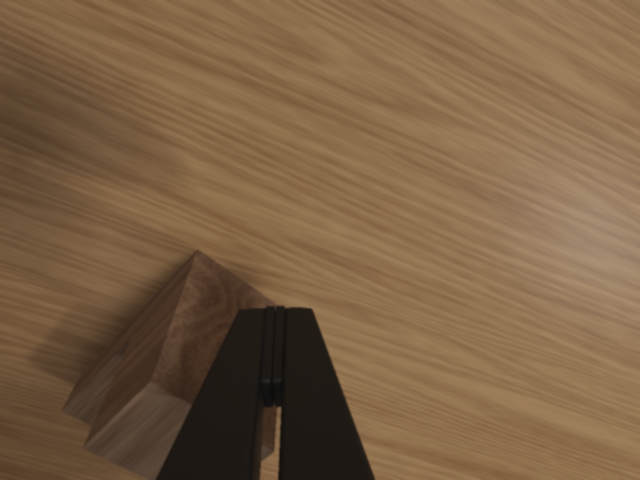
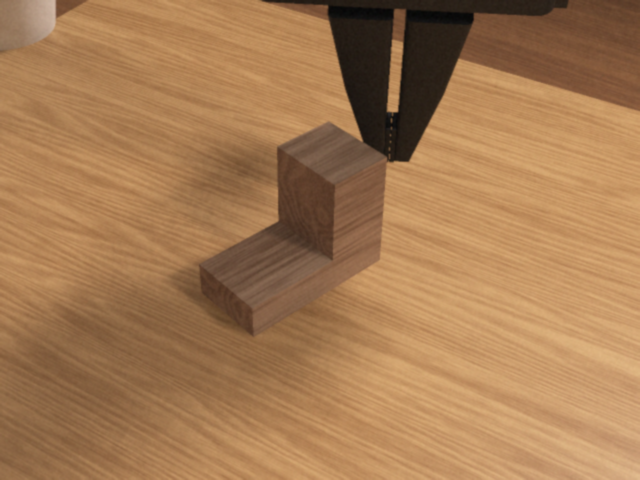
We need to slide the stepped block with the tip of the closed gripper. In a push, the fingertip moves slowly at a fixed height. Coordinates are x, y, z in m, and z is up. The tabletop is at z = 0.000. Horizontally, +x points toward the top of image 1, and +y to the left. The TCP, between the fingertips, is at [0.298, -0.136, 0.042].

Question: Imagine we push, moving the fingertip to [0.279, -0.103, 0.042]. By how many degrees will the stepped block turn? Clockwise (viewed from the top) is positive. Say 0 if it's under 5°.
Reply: -27
